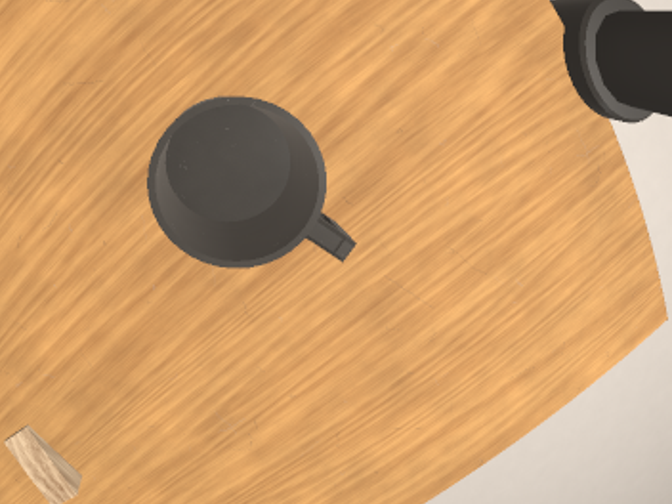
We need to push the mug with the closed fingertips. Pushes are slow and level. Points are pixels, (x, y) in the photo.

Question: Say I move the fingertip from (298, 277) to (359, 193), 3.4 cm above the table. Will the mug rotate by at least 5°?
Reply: Yes
